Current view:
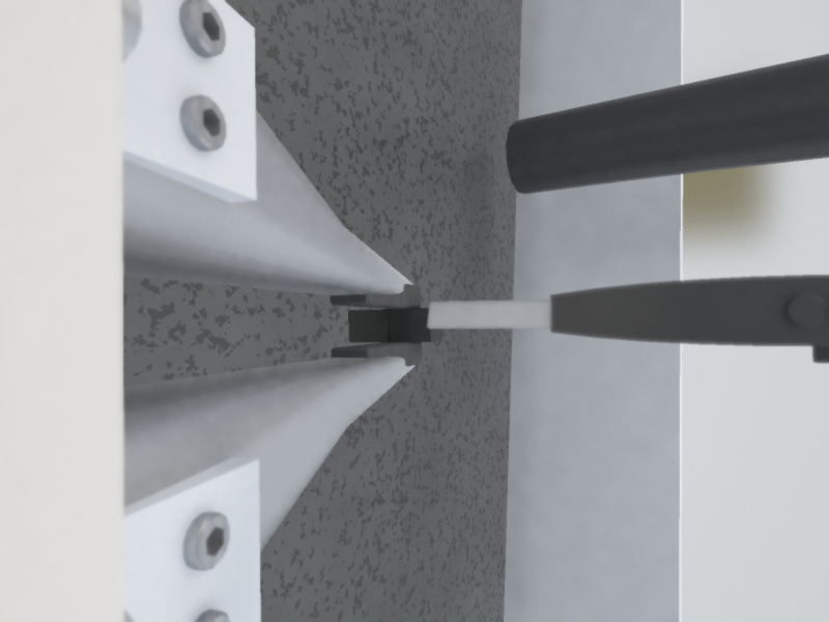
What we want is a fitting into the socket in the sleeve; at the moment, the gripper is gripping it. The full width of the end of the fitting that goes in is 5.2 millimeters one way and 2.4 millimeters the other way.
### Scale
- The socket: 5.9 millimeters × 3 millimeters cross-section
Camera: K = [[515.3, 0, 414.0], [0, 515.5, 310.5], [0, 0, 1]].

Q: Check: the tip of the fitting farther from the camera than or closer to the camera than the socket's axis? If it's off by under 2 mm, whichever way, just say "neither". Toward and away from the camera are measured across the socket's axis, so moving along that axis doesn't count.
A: closer

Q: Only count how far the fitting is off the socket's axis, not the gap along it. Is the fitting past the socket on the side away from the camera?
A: No

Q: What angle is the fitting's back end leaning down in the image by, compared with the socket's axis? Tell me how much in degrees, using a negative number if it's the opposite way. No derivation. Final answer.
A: 1

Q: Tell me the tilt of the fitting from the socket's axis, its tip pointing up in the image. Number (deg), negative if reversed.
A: 1

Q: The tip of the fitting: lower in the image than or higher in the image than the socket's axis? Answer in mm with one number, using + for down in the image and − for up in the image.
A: -1

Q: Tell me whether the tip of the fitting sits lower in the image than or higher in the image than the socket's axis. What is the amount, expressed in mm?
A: higher, 1 mm
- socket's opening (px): (436, 324)
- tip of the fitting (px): (435, 315)
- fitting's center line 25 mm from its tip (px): (754, 312)
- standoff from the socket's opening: 25 mm
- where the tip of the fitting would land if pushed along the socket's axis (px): (205, 320)
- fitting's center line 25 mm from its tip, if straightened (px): (754, 307)
